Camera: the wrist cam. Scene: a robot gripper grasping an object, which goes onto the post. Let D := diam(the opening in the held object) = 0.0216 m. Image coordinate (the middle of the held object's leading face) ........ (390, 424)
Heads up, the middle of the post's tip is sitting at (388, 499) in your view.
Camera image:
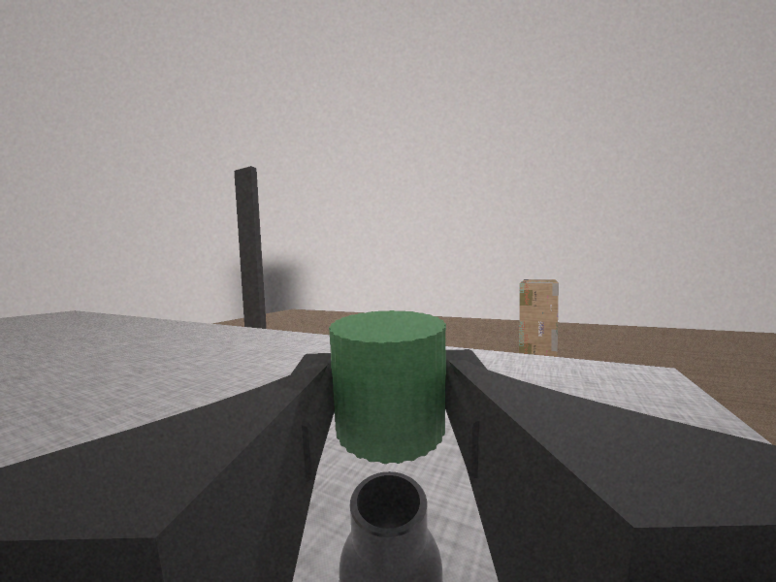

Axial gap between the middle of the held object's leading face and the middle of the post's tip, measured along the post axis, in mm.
19.7 mm
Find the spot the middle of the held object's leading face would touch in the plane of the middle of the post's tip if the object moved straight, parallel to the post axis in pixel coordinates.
(392, 493)
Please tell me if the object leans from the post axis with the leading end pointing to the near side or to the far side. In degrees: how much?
far side, 1°
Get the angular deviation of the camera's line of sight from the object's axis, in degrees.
57°
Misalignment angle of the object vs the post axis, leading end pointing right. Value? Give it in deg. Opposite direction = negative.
0
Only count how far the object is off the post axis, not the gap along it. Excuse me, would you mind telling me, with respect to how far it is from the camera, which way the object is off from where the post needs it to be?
Too far from the camera
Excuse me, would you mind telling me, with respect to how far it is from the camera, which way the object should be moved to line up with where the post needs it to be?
Nearer the camera
